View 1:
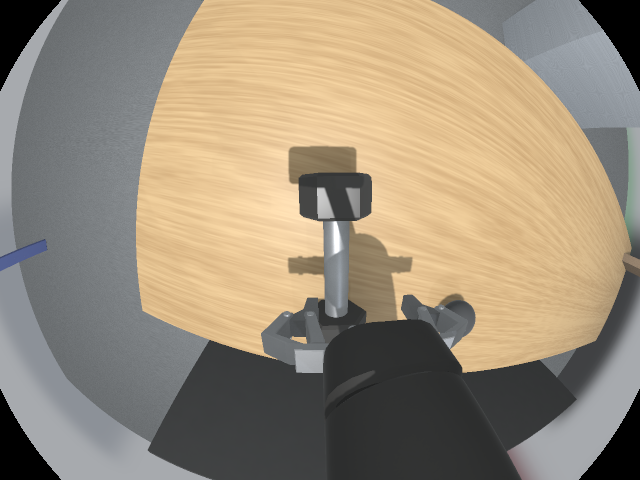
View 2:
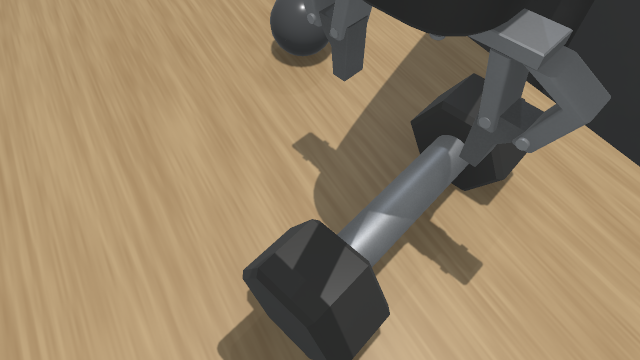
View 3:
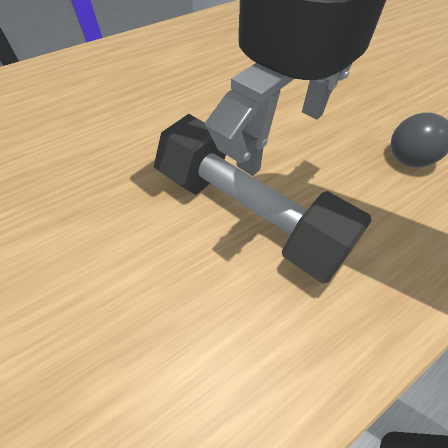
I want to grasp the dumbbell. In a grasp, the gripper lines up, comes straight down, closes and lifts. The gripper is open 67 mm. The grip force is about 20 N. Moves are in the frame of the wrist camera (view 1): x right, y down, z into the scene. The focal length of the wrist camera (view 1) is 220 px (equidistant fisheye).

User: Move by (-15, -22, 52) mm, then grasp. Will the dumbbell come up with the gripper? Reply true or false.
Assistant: true

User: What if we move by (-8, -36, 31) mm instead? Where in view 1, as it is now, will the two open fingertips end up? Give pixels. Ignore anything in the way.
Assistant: (309, 255) and (383, 255)

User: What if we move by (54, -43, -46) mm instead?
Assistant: (412, 251) and (494, 249)

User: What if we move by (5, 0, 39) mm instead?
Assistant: (324, 293) and (393, 291)

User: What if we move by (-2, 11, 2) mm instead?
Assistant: (315, 317) and (397, 314)

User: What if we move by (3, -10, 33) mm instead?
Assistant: (322, 284) and (393, 282)

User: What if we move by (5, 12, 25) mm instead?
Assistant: (324, 309) and (396, 306)

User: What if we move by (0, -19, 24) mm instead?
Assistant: (317, 276) and (393, 274)

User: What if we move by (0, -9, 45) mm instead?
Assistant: (318, 282) and (386, 281)
